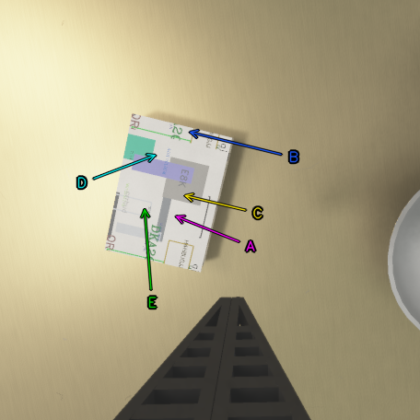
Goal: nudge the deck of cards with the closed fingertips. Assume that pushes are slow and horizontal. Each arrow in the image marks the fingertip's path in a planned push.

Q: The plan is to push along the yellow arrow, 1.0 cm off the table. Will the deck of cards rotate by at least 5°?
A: No
